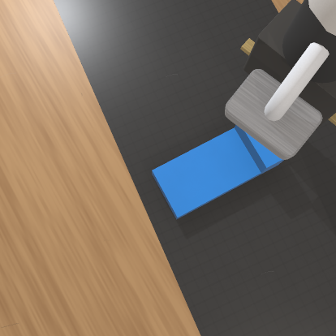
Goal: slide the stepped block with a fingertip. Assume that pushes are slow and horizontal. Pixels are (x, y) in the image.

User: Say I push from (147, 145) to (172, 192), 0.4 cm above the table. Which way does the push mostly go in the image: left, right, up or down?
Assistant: down

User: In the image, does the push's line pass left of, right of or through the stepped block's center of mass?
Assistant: Left of it

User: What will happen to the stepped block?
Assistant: It slides, and turns counterclockwise by about 30° (seen from above).
